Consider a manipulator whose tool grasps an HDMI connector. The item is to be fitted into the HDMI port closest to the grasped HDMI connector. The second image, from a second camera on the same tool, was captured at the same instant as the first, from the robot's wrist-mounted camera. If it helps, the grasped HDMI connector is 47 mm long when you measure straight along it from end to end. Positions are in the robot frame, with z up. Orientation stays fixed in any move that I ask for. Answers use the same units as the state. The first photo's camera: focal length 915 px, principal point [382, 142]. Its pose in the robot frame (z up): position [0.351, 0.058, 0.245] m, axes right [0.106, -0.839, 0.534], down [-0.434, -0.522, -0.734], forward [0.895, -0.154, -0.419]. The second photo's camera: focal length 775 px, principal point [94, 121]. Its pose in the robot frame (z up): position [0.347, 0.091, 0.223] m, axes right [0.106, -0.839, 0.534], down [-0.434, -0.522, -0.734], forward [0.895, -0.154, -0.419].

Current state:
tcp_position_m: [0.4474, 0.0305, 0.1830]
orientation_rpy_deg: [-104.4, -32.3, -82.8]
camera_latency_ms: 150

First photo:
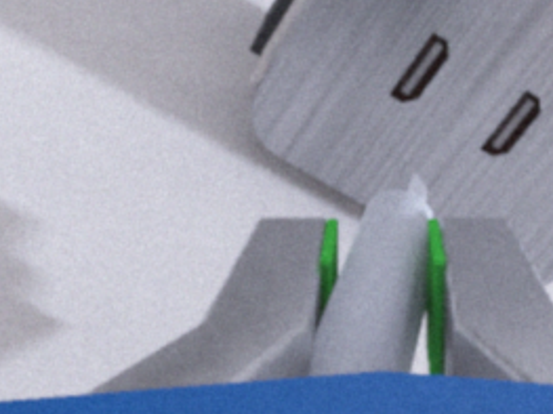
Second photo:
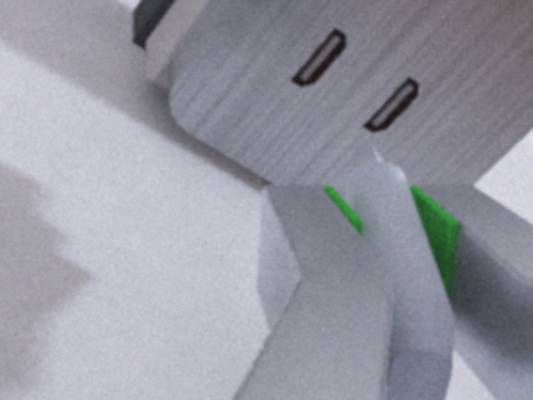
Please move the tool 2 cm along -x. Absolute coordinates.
[0.4274, 0.0305, 0.1830]
